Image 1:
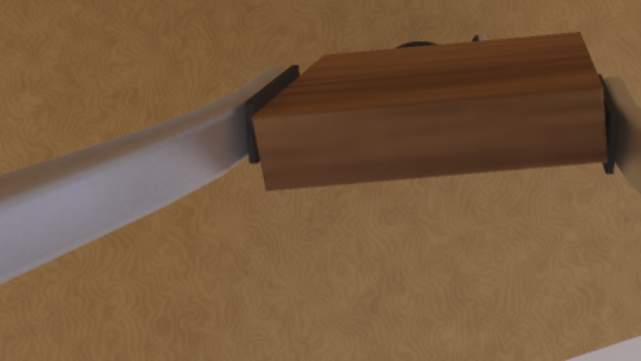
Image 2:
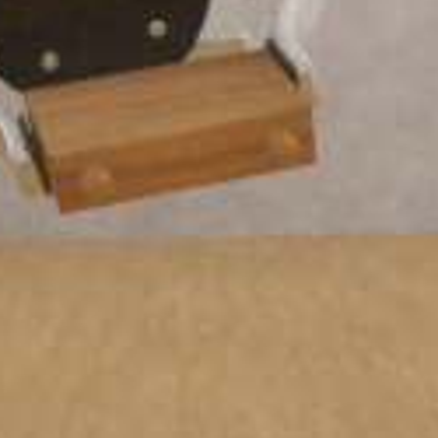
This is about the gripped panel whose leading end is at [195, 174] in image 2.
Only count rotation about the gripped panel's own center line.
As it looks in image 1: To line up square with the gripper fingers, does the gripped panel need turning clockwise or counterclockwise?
Clockwise
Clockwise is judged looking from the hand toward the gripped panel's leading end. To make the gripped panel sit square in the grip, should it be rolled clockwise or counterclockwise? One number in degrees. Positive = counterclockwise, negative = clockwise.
-7.0
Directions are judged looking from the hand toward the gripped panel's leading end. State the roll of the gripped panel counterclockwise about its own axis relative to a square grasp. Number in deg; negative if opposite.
7.0
